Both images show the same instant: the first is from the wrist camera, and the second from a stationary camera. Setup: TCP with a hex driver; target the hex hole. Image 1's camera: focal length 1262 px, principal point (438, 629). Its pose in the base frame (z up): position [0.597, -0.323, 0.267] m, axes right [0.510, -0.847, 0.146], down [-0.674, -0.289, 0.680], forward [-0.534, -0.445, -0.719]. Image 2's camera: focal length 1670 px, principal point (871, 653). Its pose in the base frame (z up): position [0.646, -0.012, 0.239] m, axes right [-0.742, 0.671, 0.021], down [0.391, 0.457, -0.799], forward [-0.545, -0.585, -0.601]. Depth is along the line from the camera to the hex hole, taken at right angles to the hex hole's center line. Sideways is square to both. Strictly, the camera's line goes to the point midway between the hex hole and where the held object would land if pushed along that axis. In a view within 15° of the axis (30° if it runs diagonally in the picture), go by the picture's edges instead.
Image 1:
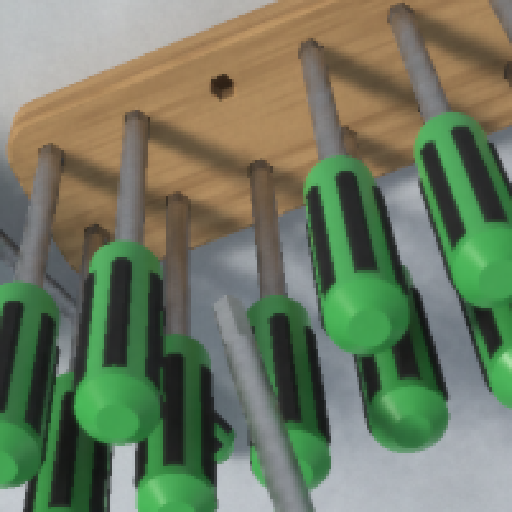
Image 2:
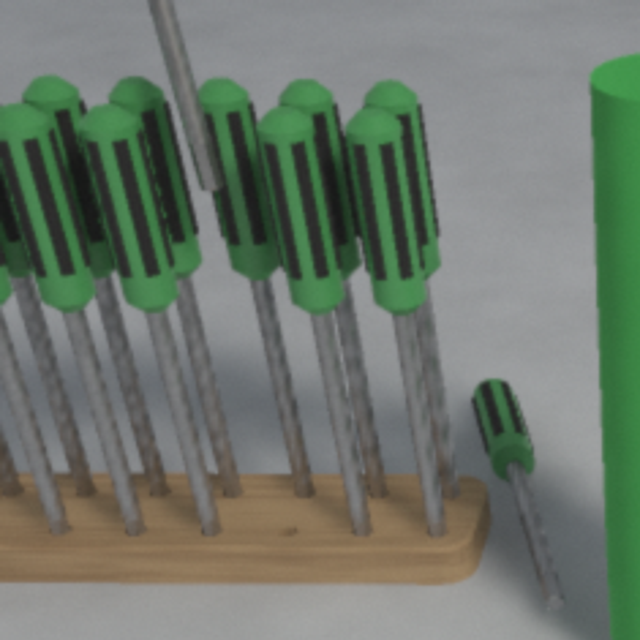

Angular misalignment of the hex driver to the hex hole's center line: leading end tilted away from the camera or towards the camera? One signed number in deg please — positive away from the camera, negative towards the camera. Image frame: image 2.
-10

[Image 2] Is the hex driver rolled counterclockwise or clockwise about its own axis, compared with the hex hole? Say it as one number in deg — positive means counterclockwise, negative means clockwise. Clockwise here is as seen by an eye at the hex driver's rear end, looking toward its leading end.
13

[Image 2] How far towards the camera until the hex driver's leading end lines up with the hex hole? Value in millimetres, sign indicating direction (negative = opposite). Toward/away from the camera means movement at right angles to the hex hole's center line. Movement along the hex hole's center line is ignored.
-2

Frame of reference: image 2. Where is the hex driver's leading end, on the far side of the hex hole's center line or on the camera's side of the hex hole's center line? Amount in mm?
Camera's side, 2 mm
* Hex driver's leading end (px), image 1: (227, 307)
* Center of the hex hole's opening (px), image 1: (223, 87)
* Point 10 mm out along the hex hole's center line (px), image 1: (224, 107)
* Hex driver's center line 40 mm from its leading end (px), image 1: (288, 491)
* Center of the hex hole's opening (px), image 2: (287, 531)
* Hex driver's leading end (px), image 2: (212, 189)
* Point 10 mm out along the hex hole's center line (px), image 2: (279, 496)
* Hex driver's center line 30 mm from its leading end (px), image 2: (172, 43)
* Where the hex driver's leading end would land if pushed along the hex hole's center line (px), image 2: (289, 534)
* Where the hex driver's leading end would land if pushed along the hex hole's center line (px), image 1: (215, 82)

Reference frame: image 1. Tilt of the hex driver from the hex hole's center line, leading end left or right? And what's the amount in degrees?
Left, 9°

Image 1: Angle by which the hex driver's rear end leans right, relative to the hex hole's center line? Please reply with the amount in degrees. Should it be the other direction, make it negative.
9

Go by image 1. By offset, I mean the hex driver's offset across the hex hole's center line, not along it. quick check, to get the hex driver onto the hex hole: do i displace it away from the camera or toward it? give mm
away from the camera, 1 mm

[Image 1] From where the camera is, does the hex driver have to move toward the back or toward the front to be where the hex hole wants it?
back
